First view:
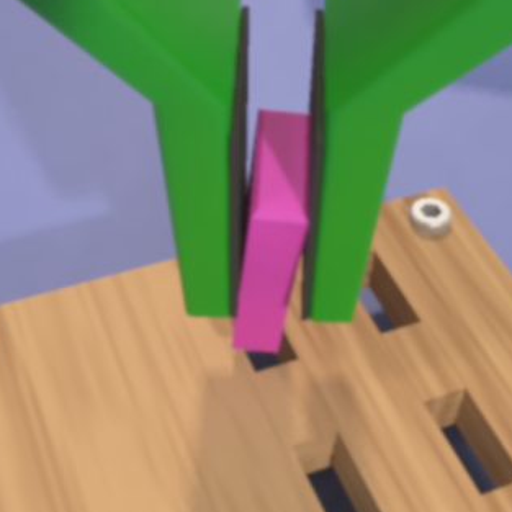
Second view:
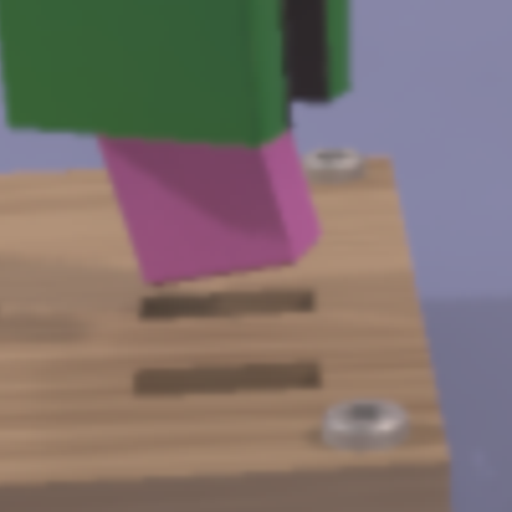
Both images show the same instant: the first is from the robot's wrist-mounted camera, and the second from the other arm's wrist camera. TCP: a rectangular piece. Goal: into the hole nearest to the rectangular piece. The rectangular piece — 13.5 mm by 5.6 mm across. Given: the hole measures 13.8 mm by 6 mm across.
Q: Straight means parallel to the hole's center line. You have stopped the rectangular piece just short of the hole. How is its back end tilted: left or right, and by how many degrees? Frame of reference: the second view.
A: Left, 14°
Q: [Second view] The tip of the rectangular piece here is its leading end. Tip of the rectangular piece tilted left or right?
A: Right
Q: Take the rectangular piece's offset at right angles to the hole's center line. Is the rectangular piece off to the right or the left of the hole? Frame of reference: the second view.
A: It's off to the right.
